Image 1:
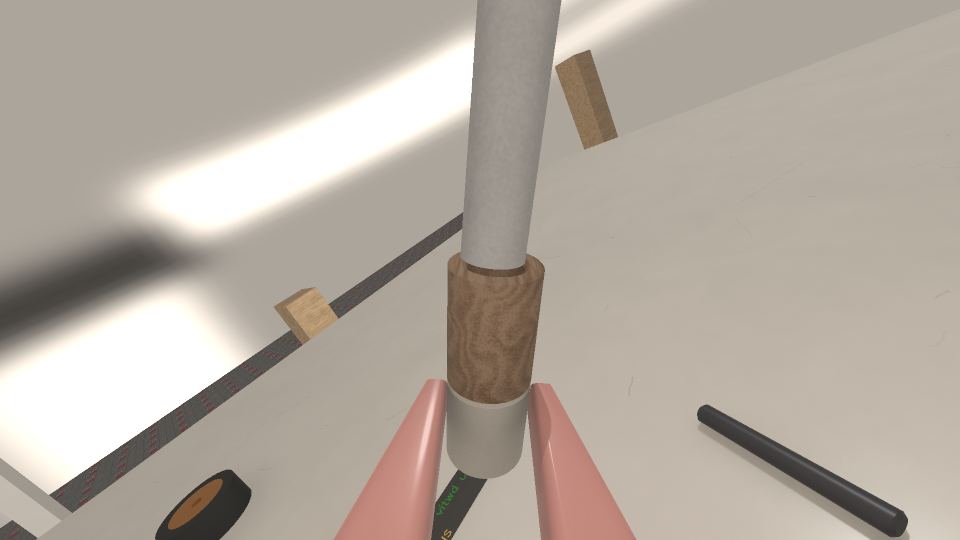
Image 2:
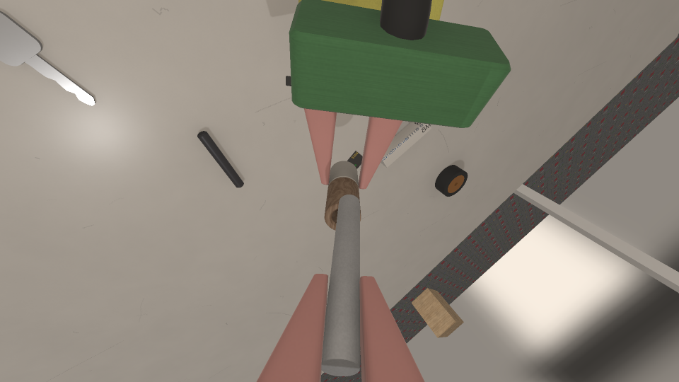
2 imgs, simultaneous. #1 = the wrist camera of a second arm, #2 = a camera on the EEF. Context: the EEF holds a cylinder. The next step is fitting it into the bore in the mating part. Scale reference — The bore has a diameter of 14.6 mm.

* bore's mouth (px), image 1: x=496, y=263
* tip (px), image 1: x=492, y=257
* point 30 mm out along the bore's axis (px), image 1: x=504, y=133
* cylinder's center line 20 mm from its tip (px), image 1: x=504, y=147
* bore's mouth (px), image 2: x=342, y=218
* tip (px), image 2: x=349, y=203
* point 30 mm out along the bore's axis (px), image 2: x=342, y=252
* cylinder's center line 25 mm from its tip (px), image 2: x=347, y=232
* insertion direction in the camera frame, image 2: [0.01, -0.54, 0.84]
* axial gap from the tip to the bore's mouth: 8.4 mm
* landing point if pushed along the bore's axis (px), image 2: x=349, y=195
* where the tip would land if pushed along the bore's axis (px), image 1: x=490, y=296

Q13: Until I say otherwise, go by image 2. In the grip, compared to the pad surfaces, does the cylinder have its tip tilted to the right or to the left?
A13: right

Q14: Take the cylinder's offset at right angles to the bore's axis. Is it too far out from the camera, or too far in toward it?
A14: Too far in toward the camera, 18.1 mm.

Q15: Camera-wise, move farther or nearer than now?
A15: Farther

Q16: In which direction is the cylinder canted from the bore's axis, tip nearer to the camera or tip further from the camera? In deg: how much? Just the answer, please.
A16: 1.4° nearer
